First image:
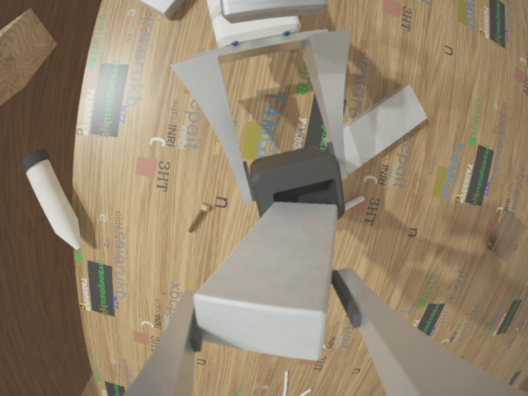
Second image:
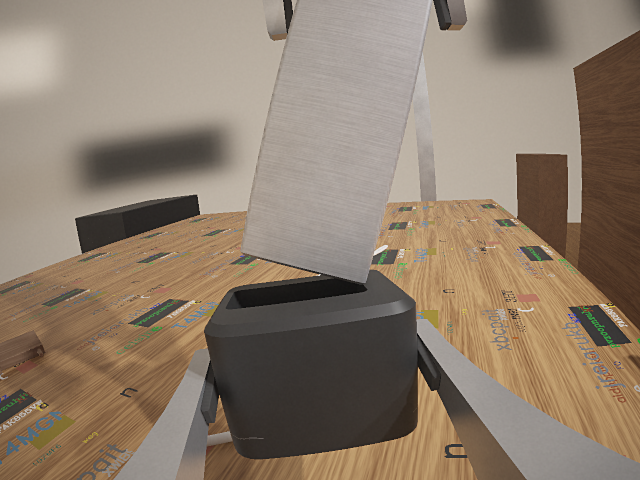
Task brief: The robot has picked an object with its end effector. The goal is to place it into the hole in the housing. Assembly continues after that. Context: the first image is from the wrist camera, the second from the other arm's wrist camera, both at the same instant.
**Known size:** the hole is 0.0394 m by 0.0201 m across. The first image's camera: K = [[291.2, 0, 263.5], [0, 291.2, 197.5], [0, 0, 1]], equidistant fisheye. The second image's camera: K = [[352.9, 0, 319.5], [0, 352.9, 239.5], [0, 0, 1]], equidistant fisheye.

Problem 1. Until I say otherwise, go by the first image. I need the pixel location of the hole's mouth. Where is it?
(307, 201)

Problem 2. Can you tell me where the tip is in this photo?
(305, 218)

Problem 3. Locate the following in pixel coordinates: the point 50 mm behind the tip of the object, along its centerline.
(290, 254)

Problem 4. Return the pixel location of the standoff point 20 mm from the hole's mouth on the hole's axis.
(315, 213)

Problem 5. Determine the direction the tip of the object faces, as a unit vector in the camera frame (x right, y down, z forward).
[0.26, -0.25, 0.93]

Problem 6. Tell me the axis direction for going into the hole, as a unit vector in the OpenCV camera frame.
[-0.09, -0.32, 0.94]

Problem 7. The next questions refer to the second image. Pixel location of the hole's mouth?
(295, 291)

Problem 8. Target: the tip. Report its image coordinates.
(305, 262)

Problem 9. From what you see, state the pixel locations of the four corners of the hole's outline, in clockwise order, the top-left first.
(234, 290), (355, 275), (369, 291), (224, 310)

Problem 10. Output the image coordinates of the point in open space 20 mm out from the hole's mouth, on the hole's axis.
(286, 224)

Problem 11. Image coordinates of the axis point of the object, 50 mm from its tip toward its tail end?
(342, 101)

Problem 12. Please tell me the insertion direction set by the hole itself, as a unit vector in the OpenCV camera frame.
[0.12, 0.98, 0.13]

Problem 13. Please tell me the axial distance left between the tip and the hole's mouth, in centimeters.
0.70 cm

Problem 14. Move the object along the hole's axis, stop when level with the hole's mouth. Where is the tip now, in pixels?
(308, 283)

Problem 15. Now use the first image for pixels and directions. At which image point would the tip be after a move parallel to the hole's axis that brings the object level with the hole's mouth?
(302, 213)

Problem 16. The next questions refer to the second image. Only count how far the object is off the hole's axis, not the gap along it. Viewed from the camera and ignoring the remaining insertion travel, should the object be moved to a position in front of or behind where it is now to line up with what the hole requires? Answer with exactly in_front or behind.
in_front

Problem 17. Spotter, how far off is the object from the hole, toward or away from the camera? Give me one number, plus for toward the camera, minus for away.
-7.4 mm

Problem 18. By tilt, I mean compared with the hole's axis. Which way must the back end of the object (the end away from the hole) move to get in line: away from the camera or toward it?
Away from the camera

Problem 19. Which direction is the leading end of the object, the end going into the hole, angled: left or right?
left

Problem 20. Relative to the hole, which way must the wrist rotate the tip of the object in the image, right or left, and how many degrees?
Right, 18.9 degrees

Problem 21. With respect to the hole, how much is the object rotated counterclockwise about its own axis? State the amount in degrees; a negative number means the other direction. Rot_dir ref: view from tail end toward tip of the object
-10.9

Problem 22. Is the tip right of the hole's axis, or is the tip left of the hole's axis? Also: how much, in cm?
Right, 0.41 cm

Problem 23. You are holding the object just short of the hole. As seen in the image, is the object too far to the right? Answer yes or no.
Yes

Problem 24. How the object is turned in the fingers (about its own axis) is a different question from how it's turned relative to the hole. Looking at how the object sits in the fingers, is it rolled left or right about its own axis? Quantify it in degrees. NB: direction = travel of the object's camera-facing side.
Left, 5.9°
